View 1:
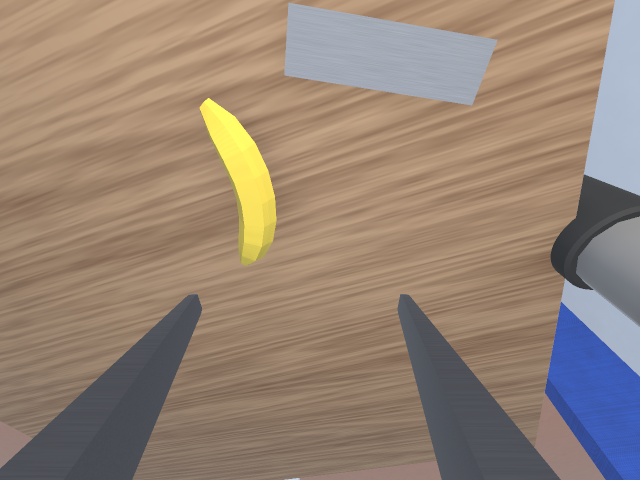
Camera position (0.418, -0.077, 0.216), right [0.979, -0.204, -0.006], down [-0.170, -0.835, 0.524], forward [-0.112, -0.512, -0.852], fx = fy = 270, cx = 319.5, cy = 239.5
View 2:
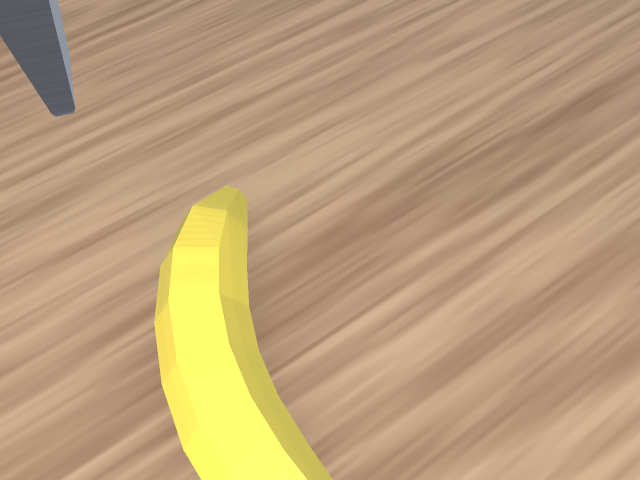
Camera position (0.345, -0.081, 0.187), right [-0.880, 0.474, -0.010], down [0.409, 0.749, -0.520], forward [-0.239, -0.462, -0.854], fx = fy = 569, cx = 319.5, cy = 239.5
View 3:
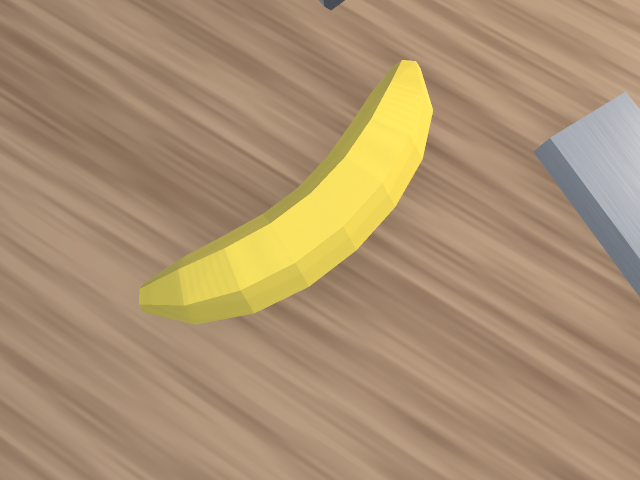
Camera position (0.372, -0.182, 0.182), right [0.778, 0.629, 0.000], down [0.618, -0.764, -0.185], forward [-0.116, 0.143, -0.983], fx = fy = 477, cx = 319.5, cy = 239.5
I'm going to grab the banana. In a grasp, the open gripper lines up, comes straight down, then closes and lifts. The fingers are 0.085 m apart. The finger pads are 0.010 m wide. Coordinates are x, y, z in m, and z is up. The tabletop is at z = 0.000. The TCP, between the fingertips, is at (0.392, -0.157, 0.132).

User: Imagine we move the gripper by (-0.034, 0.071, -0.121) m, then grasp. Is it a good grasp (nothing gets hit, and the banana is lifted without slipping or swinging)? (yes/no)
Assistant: no

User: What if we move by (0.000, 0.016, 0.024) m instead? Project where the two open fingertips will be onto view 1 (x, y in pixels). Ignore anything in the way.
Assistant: (150, 320) and (414, 320)

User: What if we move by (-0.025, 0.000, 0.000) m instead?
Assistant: (146, 309) and (340, 309)

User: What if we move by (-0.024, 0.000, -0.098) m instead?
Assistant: (220, 212) and (334, 211)

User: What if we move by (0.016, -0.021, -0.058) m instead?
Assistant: (271, 256) and (404, 255)
